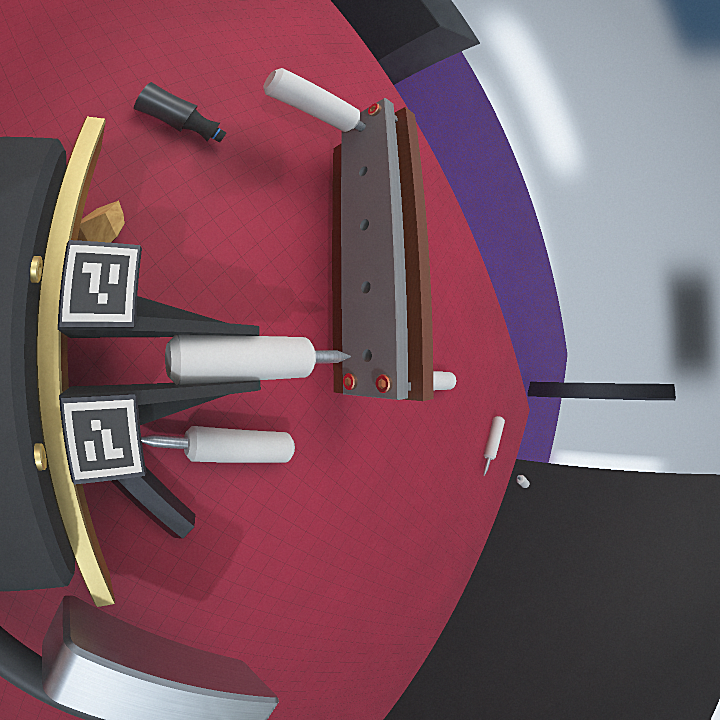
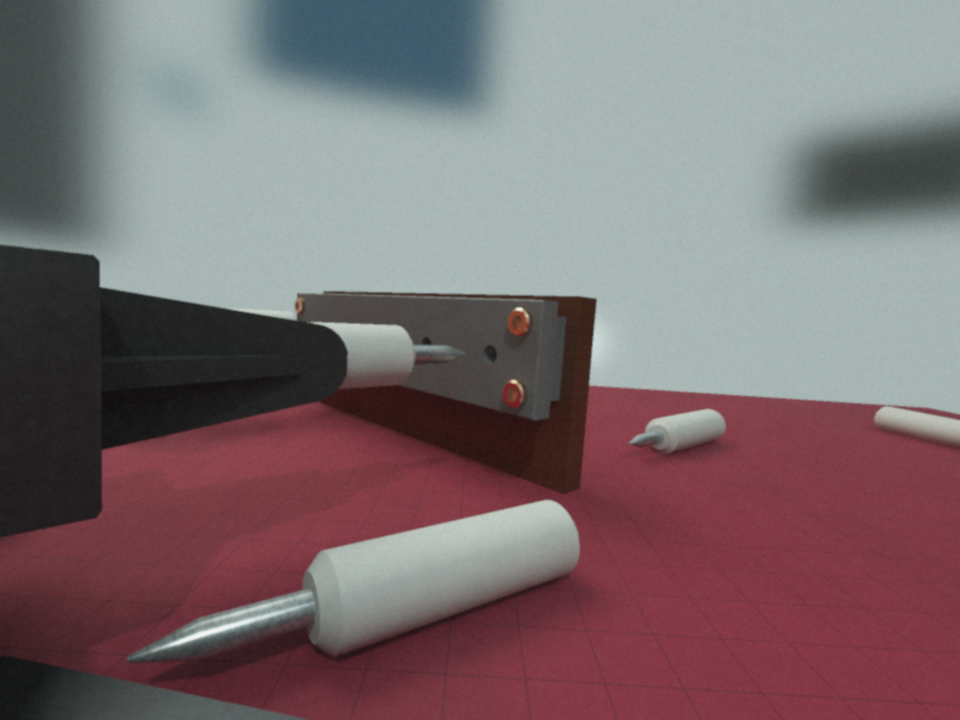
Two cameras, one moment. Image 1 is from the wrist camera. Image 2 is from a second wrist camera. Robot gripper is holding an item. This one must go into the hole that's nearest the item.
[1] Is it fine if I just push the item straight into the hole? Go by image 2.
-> Yes. It's lined up and straight, so slide it straight in.

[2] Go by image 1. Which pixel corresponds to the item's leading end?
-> (350, 356)

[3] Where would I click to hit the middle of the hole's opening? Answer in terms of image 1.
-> (367, 355)

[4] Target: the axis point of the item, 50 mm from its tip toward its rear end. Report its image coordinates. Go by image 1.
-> (210, 359)

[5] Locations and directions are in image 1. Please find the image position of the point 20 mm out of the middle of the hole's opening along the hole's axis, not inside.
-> (325, 356)

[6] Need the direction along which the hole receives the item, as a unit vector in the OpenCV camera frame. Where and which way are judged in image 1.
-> [0.70, -0.02, 0.71]

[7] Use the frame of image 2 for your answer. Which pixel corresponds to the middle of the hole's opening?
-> (489, 354)

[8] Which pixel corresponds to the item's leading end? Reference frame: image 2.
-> (465, 354)

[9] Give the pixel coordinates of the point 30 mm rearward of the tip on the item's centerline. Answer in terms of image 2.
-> (353, 355)

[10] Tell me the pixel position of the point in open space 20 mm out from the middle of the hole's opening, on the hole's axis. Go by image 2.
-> (428, 355)

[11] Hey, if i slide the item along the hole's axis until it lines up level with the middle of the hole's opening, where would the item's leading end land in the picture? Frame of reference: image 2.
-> (490, 353)

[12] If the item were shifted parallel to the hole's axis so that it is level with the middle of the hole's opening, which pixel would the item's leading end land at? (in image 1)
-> (367, 356)
